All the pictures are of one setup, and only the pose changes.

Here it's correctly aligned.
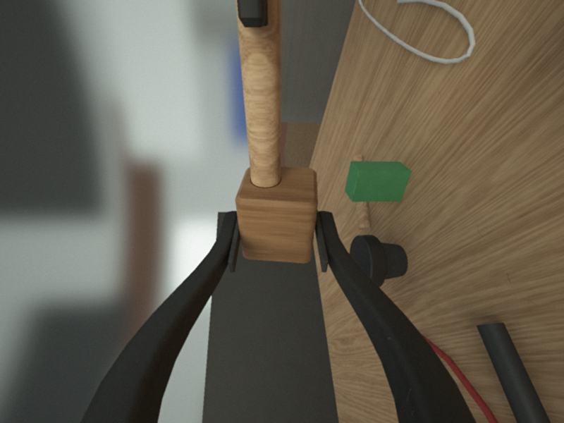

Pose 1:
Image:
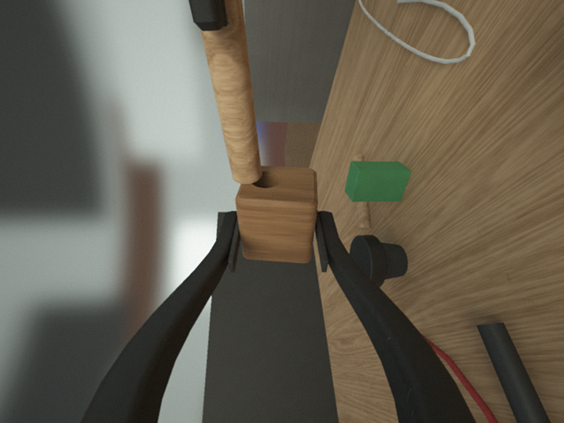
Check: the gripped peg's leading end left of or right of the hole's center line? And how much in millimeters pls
Left, 7.6 mm

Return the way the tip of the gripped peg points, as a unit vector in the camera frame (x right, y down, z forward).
[0.05, 0.71, 0.70]

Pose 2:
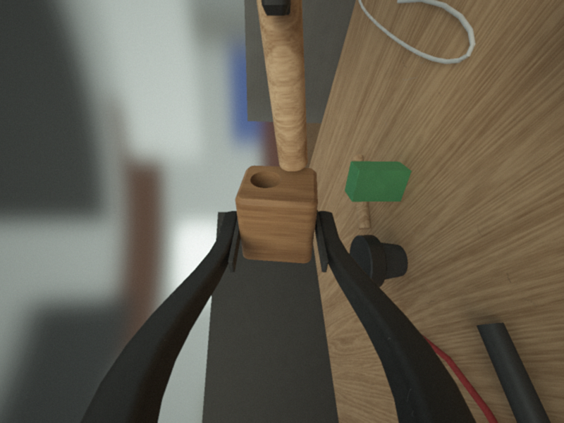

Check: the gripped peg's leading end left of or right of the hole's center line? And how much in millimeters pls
Right, 11.6 mm

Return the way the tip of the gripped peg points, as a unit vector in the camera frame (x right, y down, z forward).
[0.11, 0.67, 0.73]

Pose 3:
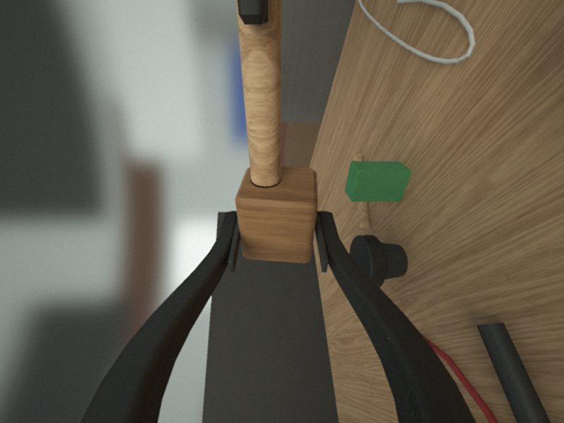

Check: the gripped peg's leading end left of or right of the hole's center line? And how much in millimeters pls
0.0 mm

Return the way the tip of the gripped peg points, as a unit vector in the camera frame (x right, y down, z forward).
[0.00, 0.77, 0.64]

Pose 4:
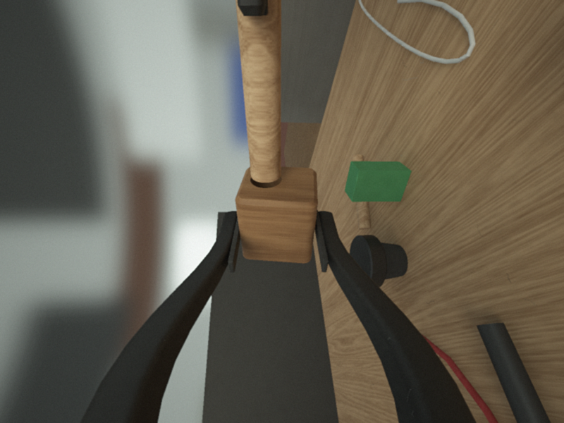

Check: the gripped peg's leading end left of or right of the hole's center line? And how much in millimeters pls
Right, 0.1 mm

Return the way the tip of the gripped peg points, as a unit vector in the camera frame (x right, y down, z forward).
[0.00, 0.77, 0.64]
